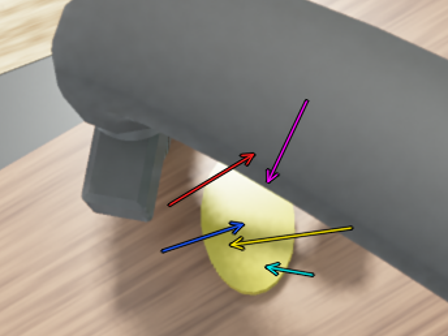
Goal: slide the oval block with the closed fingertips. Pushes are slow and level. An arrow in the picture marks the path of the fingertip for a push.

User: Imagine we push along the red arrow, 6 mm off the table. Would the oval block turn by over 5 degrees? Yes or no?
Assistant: Yes
